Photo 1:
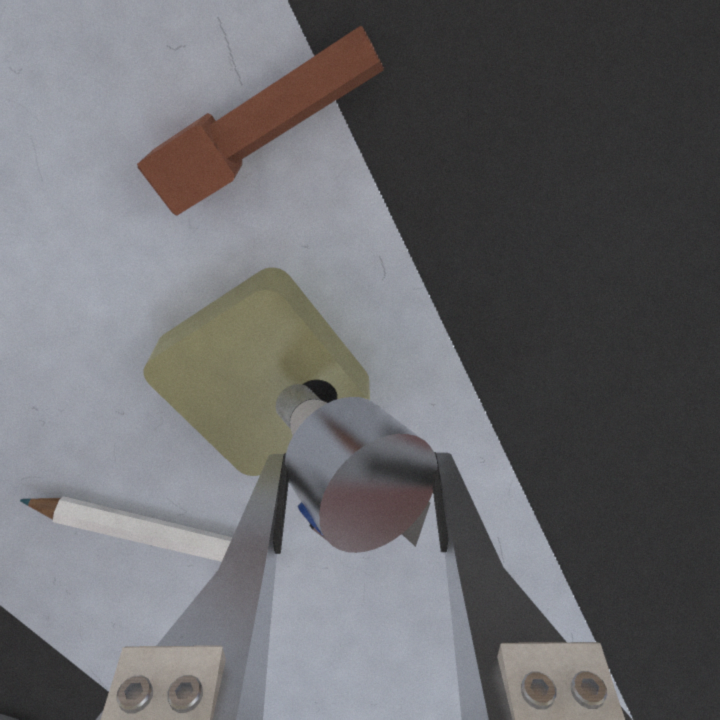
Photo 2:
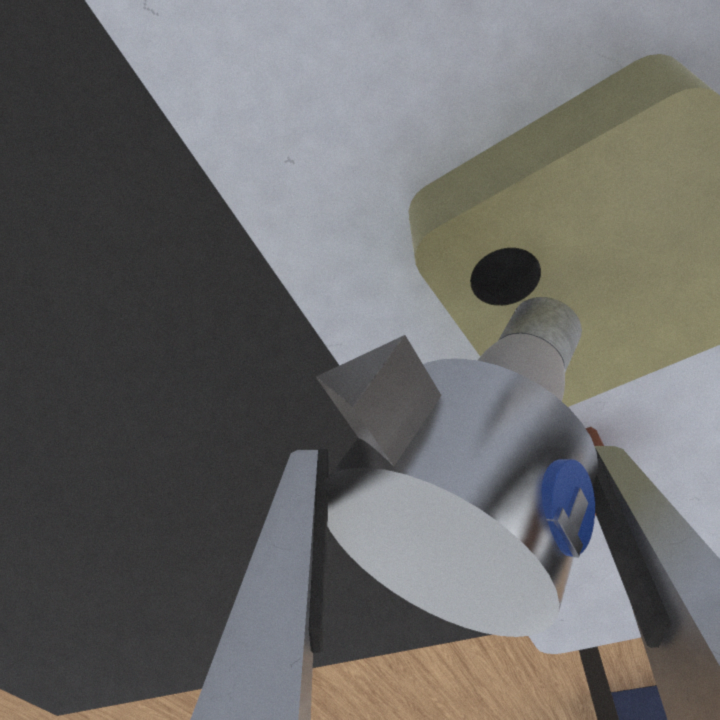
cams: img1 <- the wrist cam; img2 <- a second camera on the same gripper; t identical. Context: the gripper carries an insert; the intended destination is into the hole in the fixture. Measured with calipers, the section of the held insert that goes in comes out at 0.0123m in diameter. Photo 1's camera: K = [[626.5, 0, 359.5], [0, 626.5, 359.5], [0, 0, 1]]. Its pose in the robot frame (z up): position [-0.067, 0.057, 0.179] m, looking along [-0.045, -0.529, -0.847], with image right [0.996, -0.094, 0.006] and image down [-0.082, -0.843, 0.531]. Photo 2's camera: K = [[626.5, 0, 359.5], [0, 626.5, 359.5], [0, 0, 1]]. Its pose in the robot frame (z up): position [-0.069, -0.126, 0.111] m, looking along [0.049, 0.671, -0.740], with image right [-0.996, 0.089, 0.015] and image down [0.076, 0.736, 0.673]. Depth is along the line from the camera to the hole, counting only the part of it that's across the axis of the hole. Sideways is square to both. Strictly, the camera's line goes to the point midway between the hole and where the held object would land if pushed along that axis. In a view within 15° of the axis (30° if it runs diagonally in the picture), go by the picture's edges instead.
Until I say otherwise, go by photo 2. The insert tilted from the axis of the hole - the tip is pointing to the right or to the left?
Right

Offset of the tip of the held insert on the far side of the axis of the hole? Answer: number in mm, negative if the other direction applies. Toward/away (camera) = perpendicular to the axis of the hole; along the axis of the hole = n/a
6.5

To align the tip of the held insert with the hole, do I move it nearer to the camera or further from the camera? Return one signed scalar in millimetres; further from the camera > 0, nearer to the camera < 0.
-6.5
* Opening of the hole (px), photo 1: (317, 396)
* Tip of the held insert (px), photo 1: (293, 401)
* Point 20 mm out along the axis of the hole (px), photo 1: (313, 436)
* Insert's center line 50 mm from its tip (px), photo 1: (380, 493)
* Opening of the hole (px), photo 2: (505, 277)
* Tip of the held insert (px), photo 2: (547, 323)
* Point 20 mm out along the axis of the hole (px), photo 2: (528, 349)
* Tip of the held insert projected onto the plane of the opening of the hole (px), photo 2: (537, 295)
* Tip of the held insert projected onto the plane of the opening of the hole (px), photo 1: (295, 385)

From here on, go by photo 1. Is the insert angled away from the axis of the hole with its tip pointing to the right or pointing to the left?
Left

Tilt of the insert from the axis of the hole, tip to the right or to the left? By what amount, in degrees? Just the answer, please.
Left, 29 deg
